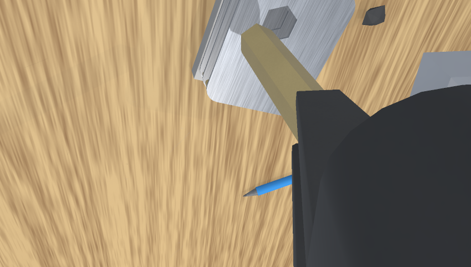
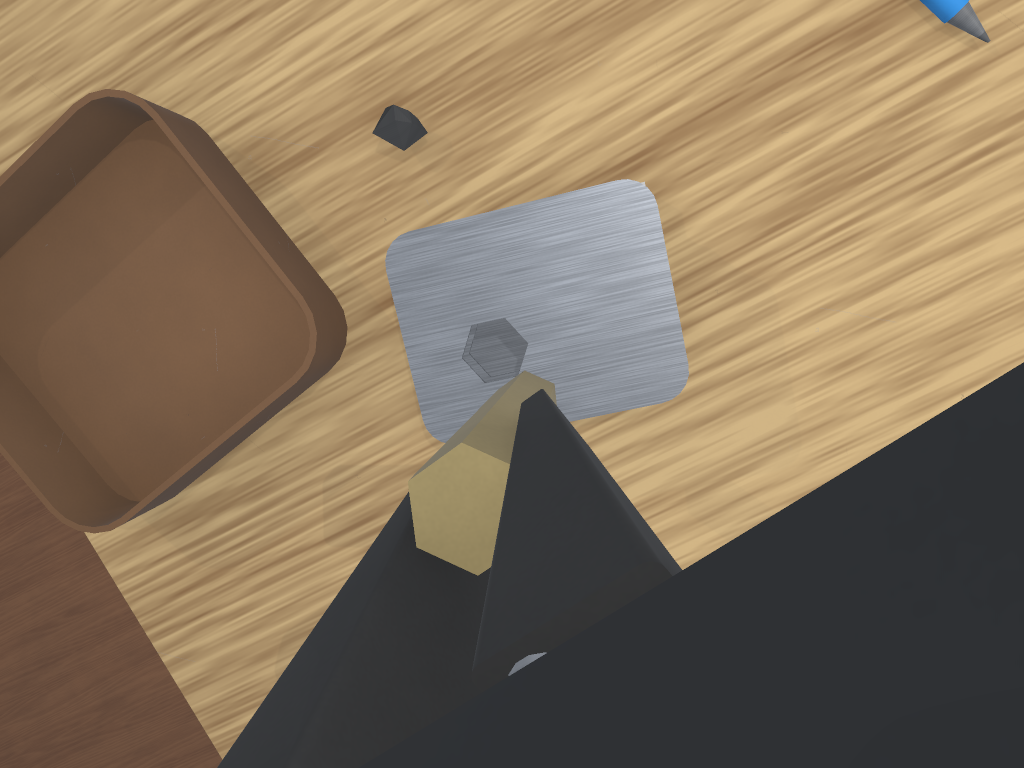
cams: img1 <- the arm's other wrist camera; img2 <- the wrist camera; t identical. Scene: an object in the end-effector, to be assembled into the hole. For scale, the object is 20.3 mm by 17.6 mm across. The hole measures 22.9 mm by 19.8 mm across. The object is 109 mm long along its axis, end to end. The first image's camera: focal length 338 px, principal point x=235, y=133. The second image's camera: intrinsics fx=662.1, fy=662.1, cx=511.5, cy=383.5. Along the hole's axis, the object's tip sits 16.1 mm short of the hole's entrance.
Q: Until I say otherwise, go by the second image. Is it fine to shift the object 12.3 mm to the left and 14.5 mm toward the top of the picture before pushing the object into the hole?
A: Not yet. Twist the object 24 deg clockwise, as seen from its tail end. Then make that move, and slide it straight in.
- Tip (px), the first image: x=256, y=41
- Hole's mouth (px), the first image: x=279, y=24
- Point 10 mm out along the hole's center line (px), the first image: x=284, y=30
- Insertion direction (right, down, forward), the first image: [-0.24, -0.61, 0.76]
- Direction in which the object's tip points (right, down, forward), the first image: [-0.26, -0.62, 0.74]
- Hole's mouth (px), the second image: x=494, y=350
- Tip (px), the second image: x=528, y=402
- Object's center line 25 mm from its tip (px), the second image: x=520, y=416
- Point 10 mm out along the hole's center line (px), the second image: x=490, y=353
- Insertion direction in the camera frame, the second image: [0.10, -0.15, 0.98]
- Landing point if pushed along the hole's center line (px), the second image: x=531, y=394
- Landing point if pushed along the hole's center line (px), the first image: x=248, y=30
